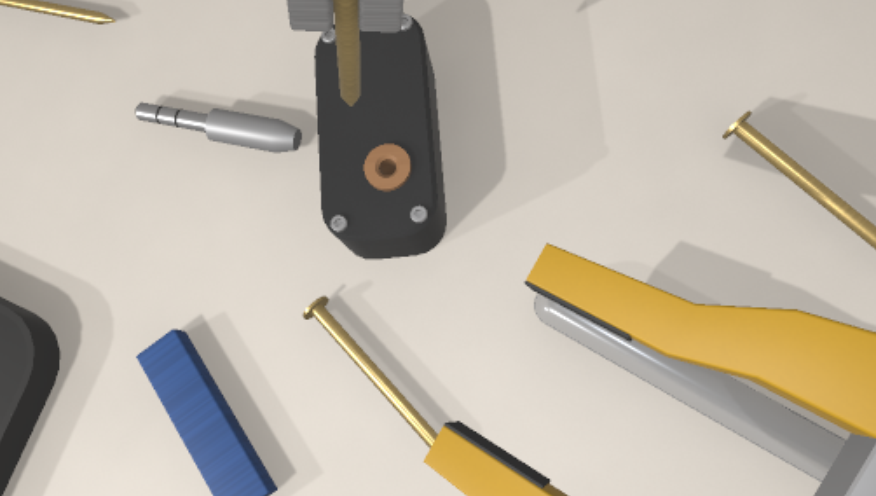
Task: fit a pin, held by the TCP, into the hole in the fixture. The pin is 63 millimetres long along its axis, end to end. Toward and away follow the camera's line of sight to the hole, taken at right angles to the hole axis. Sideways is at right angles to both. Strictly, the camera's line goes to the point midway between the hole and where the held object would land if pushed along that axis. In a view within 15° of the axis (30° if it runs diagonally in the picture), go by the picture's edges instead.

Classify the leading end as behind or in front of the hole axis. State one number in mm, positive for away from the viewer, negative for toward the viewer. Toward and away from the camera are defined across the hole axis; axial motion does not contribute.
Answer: -0.4
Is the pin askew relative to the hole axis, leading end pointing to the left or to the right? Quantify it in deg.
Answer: Left, 10.4°
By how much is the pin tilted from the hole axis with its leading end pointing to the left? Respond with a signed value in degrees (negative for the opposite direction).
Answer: 10.4
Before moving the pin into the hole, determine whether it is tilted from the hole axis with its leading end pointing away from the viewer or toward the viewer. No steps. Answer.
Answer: Away
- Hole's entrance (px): (387, 166)
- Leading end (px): (351, 105)
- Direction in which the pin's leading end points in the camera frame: [0.03, 0.19, 0.98]
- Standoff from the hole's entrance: 44.5 mm
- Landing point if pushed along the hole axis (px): (386, 168)
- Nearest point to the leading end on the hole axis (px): (352, 102)
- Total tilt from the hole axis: 11.9°
